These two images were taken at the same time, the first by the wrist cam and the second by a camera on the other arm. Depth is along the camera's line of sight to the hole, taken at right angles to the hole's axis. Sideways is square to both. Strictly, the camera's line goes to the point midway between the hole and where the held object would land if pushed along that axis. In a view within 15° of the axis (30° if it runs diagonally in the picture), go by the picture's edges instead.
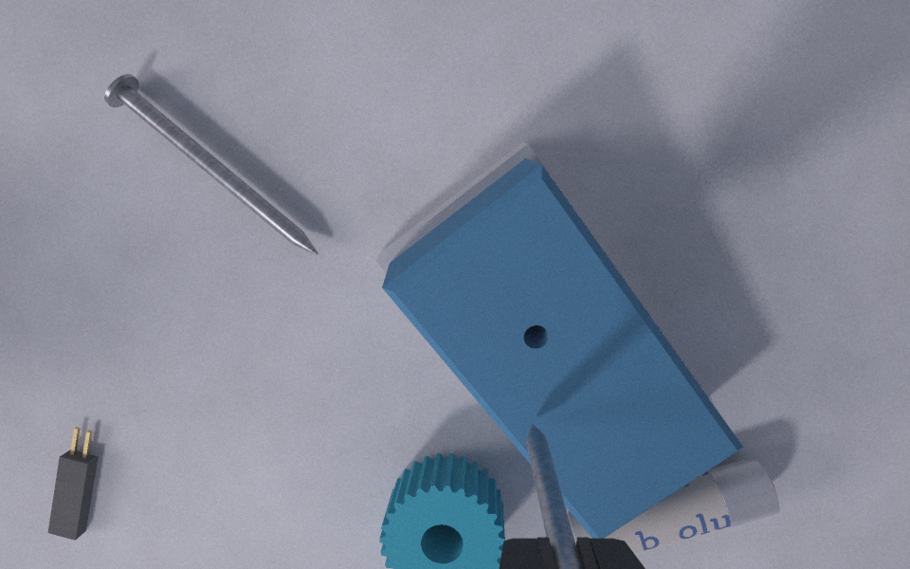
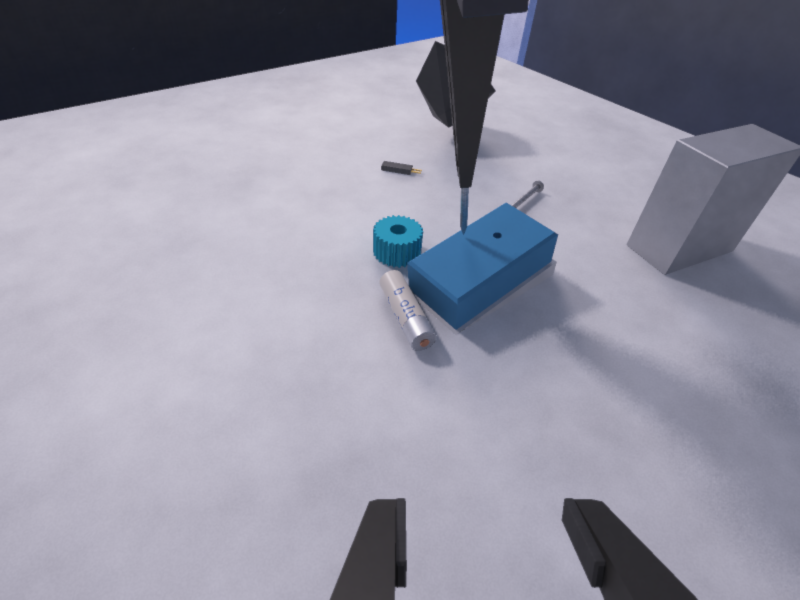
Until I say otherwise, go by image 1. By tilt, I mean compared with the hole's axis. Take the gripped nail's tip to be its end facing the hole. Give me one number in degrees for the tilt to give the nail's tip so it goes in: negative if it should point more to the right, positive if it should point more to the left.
+2°
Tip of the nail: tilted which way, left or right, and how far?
2° to the right
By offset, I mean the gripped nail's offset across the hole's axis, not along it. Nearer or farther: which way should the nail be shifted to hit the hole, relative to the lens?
Nearer
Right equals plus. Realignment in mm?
7.3 mm
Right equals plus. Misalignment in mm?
-7.3 mm
